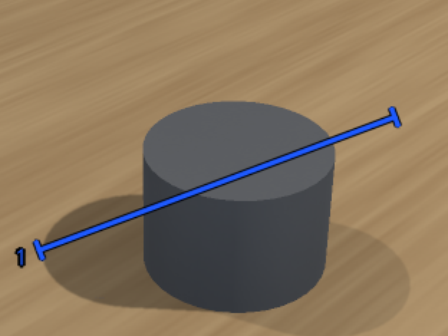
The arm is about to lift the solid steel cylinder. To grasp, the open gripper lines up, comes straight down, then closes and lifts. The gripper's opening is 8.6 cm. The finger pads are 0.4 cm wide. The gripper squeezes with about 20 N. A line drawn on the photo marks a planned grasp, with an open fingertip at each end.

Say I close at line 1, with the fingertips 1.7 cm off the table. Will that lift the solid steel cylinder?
Yes.
